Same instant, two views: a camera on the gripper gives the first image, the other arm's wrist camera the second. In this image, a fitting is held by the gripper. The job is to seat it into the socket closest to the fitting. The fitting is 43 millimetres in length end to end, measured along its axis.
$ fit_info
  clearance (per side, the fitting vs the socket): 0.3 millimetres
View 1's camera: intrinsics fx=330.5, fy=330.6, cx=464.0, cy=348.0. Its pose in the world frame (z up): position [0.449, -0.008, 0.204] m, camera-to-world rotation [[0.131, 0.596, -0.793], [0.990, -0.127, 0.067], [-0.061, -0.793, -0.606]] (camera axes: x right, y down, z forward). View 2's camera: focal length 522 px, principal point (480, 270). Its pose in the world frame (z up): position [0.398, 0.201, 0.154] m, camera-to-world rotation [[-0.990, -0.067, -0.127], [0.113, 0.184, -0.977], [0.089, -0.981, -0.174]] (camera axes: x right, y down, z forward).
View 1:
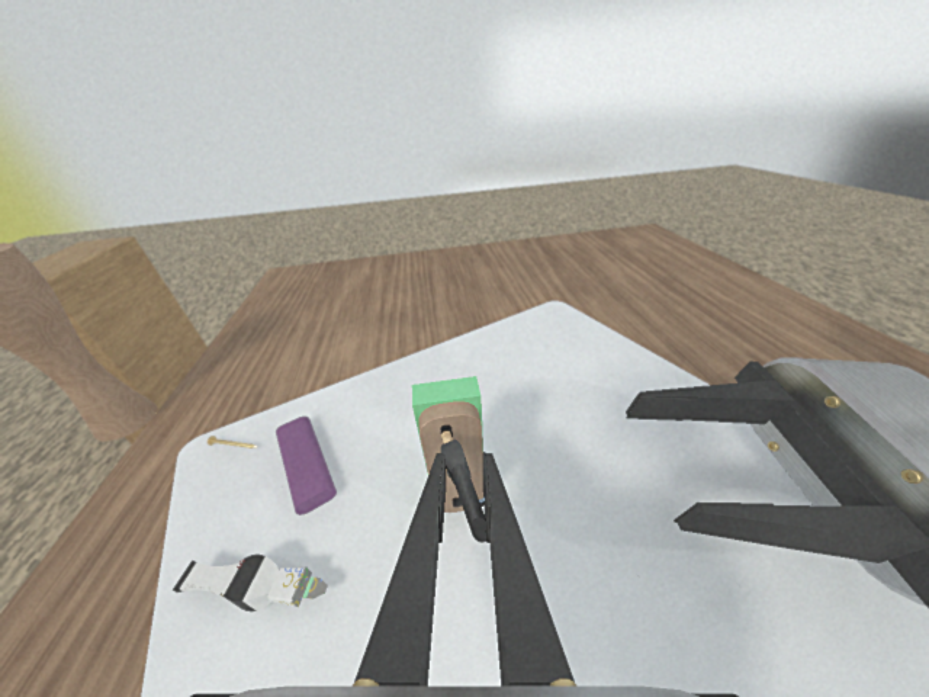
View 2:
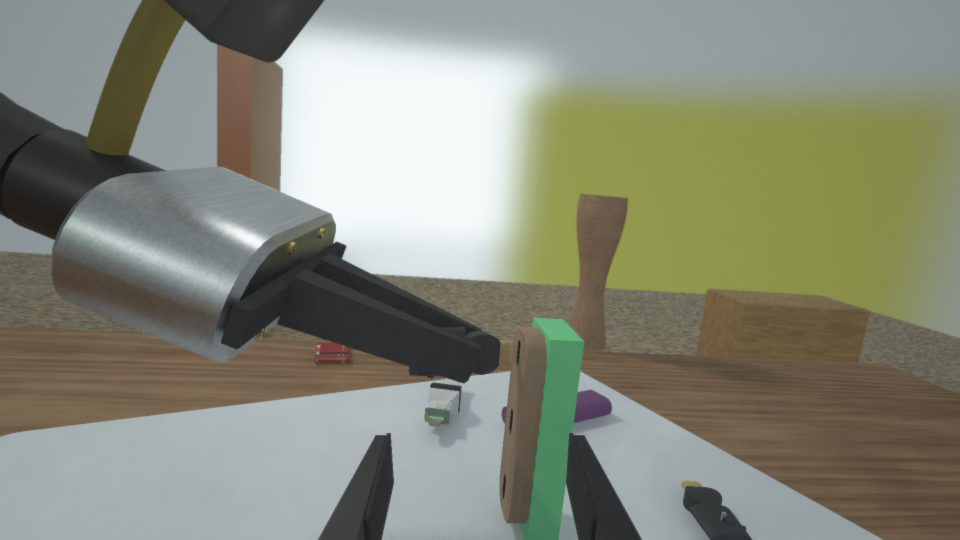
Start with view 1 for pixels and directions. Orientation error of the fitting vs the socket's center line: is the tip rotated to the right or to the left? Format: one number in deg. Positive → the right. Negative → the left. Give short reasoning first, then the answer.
Tip at (447, 438)
30 mm back along its center line: (468, 497)
If it were straight, that would be at (454, 501)
The difference has a component of 14.7 px to the right
At about 2.61 px/mm, that's 14.7 / 2.61 = 5.6 mm
Its back end leans asin(5.6 / 30) = 11° that way, so its tip points to the left
Answer: -11
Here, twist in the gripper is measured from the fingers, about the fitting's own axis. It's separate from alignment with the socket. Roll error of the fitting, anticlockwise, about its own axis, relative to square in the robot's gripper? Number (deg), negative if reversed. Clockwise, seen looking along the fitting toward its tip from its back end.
12
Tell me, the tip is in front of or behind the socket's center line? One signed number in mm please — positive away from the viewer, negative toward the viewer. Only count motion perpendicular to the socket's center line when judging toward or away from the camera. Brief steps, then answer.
View 1: tip at (447, 438), socket at (446, 432)
View 2: tip at (510, 352), socket at (518, 353)
Let g be the gap along the axis, d the offset away from view 1's camera, and s the offset to the right in view 1
s ≈ 0.0 mm
In view 1 it looks 2.5 mm out along the axis: 0.78 g + 0.63 d = 2.5
In view 2 it looks -0.2 mm across the axis (down is positive): 0.94 d + 0.35 s = -0.2
Solving: g = 3.4 mm, d = -0.2 mm
Answer: -0.2
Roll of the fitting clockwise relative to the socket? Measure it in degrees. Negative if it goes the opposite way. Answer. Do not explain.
-8
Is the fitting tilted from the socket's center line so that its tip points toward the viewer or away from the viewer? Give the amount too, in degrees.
2 deg away
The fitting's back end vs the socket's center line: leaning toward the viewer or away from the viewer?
Toward
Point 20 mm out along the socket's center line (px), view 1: (450, 471)
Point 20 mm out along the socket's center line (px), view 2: (472, 351)
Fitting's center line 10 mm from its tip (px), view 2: (488, 352)
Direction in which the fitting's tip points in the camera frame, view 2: [0.95, 0.06, 0.31]
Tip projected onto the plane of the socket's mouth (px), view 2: (518, 352)
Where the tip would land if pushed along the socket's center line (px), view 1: (446, 432)
